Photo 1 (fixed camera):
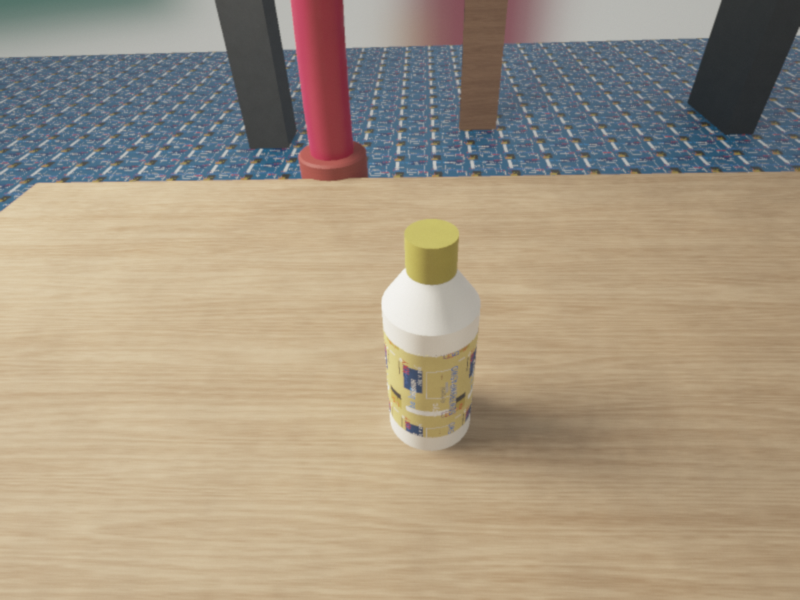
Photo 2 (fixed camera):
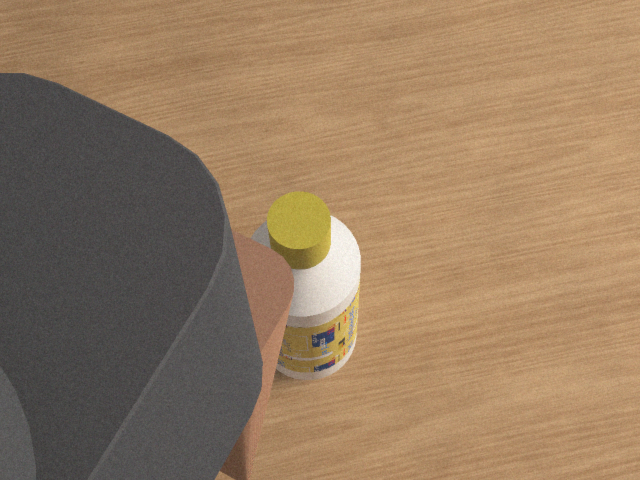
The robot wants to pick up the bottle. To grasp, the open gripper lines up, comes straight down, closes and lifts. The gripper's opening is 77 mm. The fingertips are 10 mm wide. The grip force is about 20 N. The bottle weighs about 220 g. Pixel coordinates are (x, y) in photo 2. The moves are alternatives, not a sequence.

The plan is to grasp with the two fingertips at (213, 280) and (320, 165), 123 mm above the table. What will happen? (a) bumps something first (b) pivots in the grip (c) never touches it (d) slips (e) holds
d

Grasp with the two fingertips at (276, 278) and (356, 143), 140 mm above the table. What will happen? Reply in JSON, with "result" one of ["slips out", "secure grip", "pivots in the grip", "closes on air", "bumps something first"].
{"result": "secure grip"}

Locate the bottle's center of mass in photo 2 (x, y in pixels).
(304, 293)

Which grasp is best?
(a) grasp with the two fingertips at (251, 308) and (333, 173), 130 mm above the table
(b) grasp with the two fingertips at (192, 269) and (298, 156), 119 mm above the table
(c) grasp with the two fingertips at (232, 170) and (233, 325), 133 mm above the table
(a)

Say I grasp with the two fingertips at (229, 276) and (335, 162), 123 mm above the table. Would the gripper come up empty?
Yes.
